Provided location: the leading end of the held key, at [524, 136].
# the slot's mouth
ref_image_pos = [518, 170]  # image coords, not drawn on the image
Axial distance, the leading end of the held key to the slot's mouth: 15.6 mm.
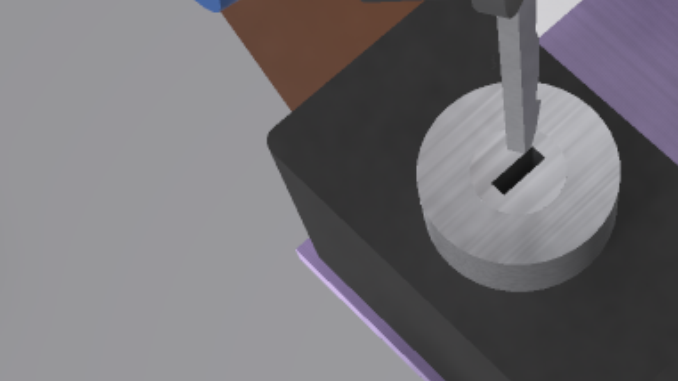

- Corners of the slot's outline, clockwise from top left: [490, 183], [532, 146], [545, 158], [504, 195]
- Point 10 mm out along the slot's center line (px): [516, 134]
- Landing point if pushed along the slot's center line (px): [527, 193]
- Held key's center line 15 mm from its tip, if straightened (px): [521, 70]
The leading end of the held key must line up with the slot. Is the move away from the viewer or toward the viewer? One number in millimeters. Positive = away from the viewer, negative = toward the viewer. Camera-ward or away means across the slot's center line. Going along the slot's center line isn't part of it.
3.7
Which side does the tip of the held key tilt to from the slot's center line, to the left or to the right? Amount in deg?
0 deg
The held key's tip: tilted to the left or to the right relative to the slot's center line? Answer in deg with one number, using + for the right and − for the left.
0
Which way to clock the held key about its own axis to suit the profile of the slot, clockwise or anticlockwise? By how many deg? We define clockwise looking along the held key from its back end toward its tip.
Clockwise, 30 deg
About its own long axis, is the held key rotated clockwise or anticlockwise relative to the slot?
Anticlockwise
